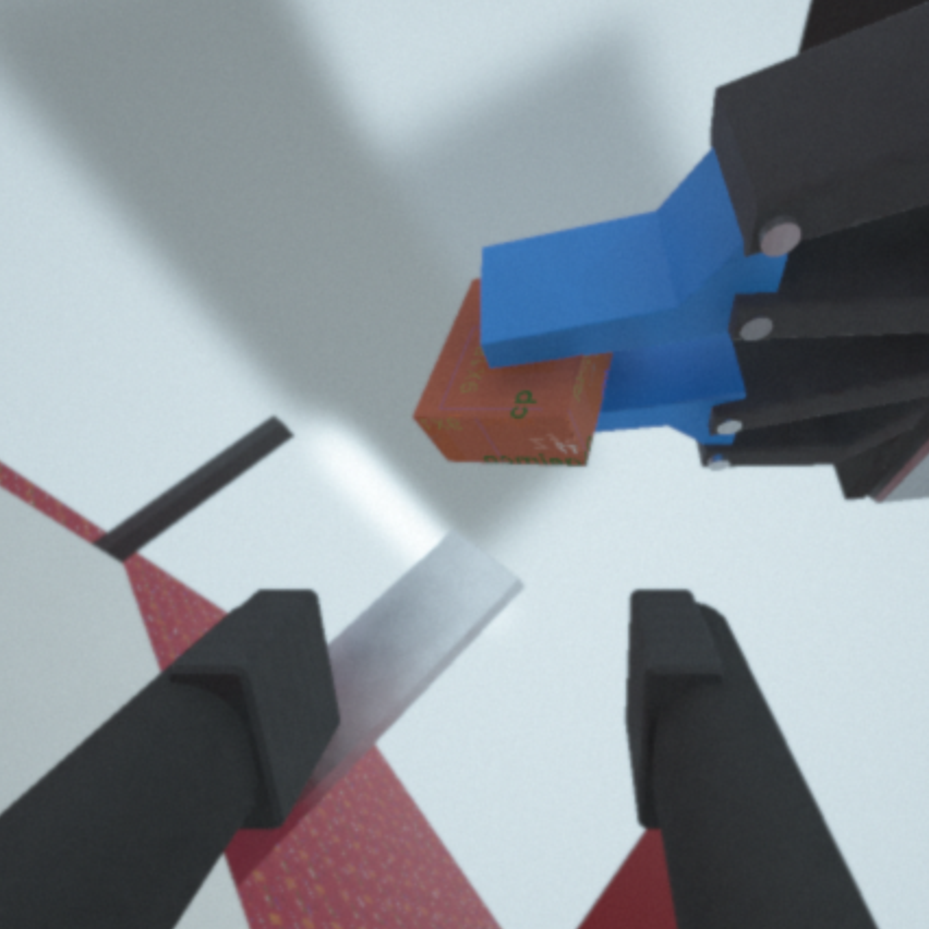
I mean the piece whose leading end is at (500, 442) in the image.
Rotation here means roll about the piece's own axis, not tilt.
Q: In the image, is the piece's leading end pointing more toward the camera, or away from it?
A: toward

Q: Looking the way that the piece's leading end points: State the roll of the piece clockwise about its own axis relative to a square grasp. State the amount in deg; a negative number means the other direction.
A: +9

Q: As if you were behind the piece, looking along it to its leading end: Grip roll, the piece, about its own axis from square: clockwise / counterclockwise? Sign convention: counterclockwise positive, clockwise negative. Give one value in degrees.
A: -9
